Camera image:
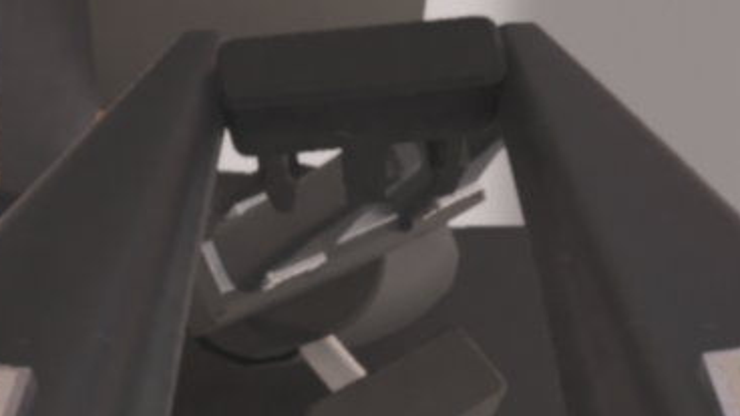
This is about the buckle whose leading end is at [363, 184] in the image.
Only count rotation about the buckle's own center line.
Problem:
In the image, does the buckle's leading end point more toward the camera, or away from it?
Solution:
away
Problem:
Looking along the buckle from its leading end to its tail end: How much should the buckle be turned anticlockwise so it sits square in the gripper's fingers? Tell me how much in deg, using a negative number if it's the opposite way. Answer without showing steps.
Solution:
5
